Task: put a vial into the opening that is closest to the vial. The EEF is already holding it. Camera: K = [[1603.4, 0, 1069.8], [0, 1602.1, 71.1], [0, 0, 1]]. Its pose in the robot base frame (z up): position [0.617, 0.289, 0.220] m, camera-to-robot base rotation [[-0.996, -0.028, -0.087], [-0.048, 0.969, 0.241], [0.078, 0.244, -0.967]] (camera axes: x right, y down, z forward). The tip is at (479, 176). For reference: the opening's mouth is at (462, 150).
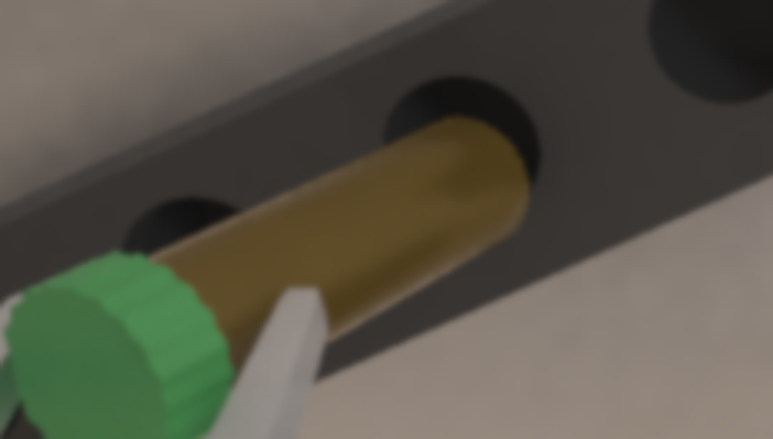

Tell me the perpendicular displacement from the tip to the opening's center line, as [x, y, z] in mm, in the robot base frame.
[3.0, -1.8, 0.0]
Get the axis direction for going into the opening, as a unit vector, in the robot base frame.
[0.00, 0.00, -1.00]
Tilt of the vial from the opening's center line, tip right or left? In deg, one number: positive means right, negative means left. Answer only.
24
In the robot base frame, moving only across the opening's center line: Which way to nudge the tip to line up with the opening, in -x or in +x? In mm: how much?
+x, 3.0 mm
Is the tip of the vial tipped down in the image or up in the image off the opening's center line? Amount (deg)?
up, 4°
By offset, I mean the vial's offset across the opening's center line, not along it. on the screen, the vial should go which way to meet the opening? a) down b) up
b
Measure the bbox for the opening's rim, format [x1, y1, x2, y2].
[383, 75, 540, 222]
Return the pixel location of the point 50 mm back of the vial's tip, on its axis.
(97, 377)
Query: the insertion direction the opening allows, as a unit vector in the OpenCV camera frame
[-0.08, -0.24, 0.97]
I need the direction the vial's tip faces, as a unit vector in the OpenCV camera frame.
[0.34, -0.29, 0.89]
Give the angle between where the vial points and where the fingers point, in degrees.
29°
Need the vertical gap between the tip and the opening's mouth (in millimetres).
4.3 mm
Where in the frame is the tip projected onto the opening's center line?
(451, 161)
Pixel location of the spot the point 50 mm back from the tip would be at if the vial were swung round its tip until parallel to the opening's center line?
(315, 356)
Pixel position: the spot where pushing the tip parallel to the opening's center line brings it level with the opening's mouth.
(489, 165)
